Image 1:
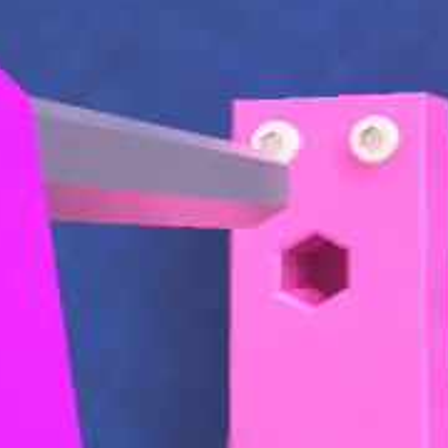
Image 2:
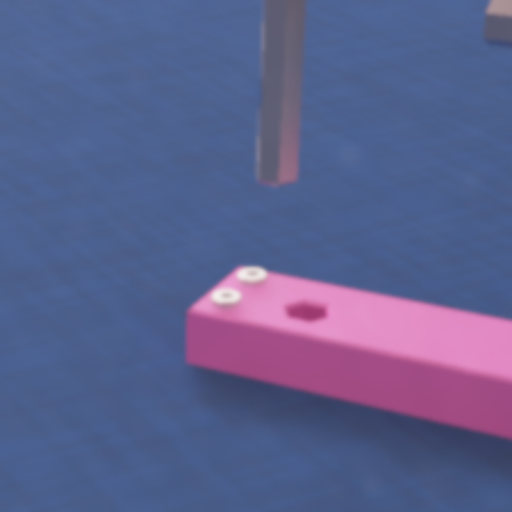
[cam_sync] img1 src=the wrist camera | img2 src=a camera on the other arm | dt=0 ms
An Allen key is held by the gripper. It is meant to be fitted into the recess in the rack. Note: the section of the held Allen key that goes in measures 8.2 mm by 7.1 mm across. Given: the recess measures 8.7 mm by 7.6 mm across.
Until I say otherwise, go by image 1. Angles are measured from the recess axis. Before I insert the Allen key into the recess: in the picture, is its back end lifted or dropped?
Lifted

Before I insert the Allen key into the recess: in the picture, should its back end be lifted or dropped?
Dropped

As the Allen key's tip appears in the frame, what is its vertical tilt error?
Tip tilted down

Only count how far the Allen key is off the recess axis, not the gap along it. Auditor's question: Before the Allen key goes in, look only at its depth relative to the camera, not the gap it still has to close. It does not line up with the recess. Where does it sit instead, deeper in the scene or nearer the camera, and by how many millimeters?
Nearer the camera, 3 mm

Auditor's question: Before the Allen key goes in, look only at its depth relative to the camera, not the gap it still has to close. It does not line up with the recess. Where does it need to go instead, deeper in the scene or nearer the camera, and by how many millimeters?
Deeper in the scene, 3 mm

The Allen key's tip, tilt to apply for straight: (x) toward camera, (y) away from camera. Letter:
x

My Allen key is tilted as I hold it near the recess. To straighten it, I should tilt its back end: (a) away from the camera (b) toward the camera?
a

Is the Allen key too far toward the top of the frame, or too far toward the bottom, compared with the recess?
Too far toward the top
